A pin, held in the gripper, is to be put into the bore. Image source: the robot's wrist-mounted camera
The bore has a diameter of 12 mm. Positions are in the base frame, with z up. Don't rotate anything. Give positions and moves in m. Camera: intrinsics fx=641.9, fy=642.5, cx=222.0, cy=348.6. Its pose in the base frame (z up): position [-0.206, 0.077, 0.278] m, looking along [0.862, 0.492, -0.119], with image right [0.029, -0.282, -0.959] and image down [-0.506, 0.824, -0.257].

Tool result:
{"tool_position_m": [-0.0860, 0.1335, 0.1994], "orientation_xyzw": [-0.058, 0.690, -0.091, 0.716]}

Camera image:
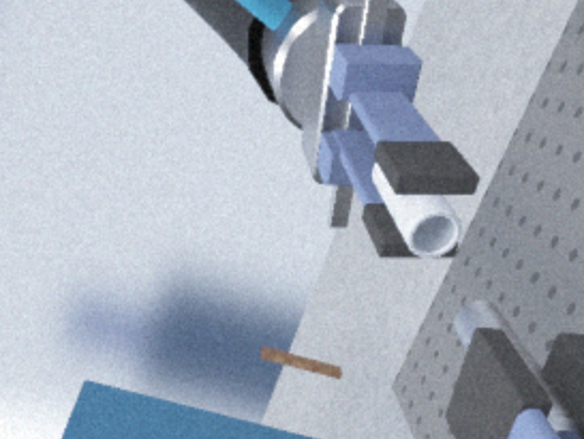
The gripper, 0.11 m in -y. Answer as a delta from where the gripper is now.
[0.0000, -0.1100, 0.0000]
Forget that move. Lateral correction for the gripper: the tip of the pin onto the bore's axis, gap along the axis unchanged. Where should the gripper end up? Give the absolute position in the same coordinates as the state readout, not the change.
[-0.0865, 0.1306, 0.2000]
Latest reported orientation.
[-0.058, 0.690, -0.091, 0.716]
